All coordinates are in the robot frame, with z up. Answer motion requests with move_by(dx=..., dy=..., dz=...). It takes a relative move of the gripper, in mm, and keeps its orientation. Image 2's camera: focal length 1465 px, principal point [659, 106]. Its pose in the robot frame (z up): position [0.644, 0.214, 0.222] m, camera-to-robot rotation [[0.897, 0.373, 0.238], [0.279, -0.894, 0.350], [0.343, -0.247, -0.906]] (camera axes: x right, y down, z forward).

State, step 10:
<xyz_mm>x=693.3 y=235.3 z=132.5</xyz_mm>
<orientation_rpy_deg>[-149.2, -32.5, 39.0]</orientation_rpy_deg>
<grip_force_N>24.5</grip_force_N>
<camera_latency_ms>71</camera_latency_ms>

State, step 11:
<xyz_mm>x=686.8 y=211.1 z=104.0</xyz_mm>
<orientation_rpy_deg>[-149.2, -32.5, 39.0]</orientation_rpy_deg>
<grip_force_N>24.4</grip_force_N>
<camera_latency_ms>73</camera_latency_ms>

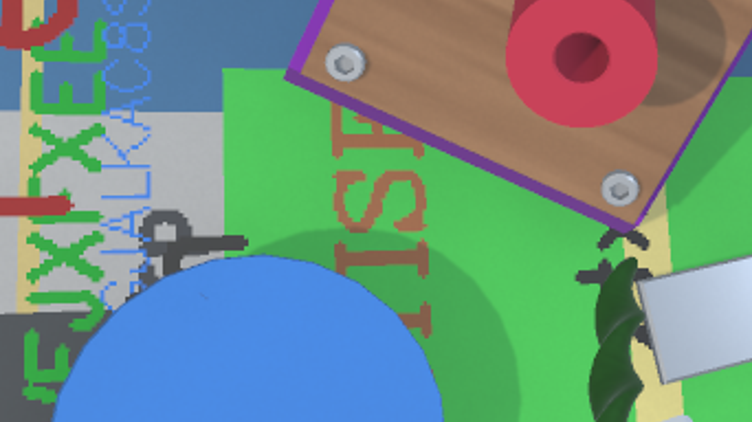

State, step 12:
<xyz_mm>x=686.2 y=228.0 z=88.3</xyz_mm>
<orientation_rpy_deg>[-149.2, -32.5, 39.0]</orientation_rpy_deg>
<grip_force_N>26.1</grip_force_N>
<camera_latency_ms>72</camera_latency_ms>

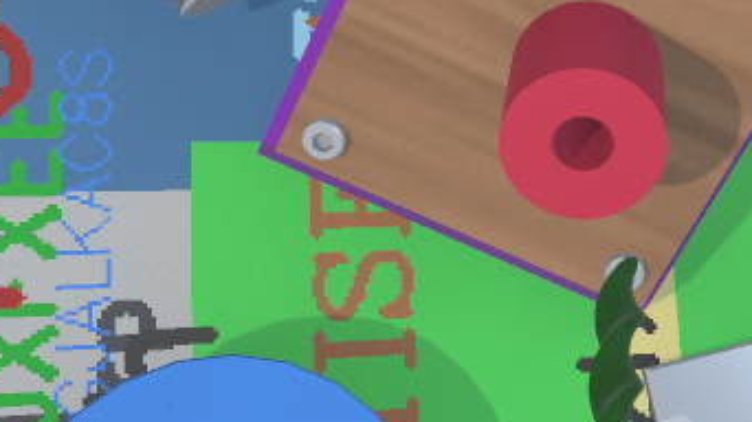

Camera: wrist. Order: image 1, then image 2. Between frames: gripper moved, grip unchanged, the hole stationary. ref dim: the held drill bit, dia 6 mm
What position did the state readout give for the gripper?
x=686.2 y=228.0 z=88.3
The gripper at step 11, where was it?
x=686.8 y=211.1 z=104.0
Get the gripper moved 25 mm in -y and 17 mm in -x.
move_by(dx=-17.0, dy=-25.0, dz=0.0)
